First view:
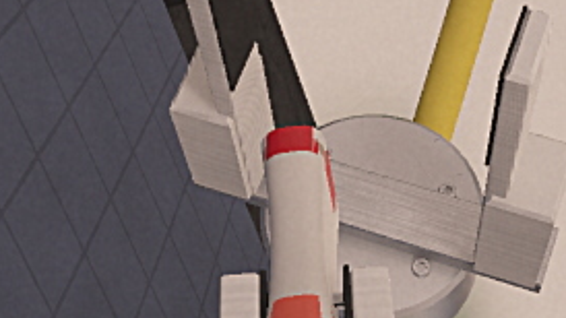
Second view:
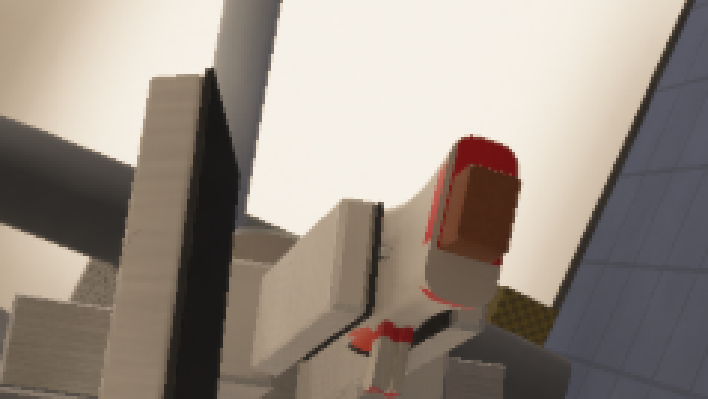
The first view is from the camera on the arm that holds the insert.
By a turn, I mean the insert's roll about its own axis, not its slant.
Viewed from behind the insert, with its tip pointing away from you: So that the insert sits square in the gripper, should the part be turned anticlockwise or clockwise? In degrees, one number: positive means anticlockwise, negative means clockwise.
-7
